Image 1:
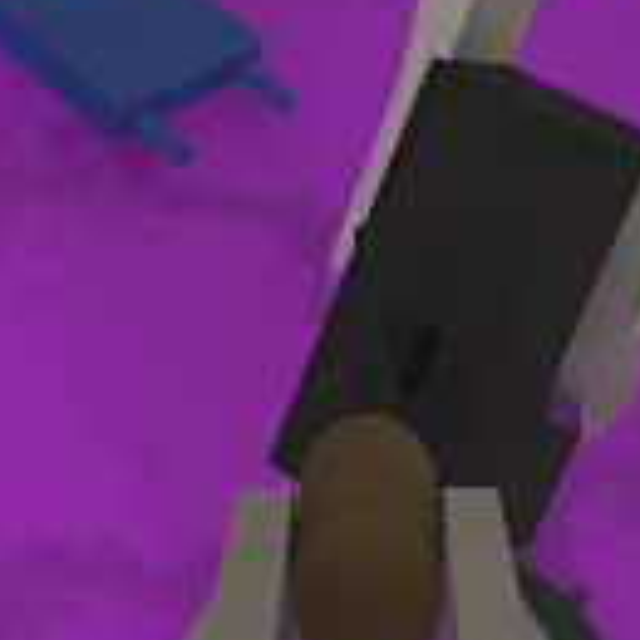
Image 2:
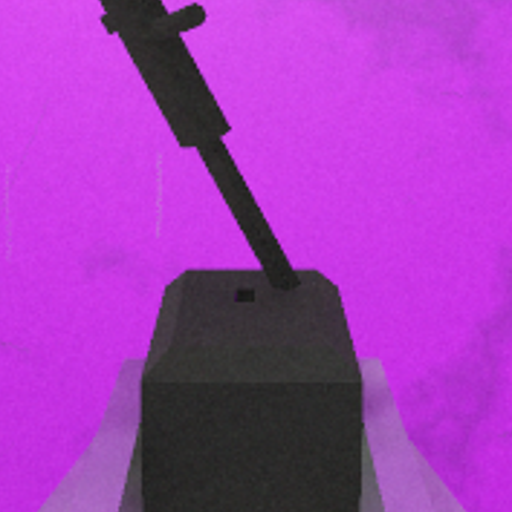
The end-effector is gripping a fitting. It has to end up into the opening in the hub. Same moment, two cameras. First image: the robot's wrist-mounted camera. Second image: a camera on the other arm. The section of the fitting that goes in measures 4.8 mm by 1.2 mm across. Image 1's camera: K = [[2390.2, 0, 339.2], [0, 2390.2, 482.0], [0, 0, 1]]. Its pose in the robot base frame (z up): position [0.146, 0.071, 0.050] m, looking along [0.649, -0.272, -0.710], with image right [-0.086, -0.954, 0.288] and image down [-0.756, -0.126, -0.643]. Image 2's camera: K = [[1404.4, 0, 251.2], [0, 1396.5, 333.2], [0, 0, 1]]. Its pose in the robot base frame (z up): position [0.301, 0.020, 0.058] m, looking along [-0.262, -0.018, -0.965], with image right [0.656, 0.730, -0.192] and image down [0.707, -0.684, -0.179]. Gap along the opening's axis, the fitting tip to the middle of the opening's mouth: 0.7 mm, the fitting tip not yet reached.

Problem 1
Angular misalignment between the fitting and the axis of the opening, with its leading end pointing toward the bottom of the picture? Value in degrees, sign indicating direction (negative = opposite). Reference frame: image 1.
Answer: -14
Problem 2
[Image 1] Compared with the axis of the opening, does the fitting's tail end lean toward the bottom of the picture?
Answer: Yes
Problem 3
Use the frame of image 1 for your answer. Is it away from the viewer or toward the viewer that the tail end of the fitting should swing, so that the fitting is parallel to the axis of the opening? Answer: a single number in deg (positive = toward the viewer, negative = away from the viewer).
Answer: -25
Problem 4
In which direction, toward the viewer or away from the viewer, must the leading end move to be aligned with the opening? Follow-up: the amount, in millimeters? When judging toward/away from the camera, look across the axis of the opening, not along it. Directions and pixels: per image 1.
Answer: 3.5 mm toward
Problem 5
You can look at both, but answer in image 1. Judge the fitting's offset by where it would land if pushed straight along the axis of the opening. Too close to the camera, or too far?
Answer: Too far.
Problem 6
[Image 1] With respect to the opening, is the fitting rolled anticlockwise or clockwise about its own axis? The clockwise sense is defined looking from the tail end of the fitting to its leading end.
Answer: Anticlockwise
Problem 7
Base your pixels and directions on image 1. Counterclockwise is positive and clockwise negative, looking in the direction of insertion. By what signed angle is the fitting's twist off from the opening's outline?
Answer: +22°
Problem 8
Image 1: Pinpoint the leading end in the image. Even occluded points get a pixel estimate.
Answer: [369, 345]
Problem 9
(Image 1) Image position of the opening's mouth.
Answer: [419, 361]
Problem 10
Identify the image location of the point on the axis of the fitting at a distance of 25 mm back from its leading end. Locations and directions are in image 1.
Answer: [368, 441]
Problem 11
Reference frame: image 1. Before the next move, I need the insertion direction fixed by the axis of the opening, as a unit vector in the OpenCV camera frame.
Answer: [0.46, -0.11, 0.88]
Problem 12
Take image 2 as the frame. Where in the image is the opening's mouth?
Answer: [245, 295]
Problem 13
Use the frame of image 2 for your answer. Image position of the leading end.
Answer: [287, 286]
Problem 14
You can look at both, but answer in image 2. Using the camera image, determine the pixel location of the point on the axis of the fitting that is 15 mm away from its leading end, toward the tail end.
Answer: [207, 142]
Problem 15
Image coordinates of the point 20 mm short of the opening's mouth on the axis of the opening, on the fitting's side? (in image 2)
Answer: [244, 73]
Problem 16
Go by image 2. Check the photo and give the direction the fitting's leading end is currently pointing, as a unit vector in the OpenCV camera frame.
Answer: [0.47, 0.84, 0.25]
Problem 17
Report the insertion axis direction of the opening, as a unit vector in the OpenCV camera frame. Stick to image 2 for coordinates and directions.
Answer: [0.00, 0.97, 0.26]
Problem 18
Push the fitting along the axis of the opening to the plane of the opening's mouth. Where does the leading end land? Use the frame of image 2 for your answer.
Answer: [287, 293]
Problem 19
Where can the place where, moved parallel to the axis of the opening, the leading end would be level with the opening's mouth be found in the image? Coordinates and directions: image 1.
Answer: [373, 344]
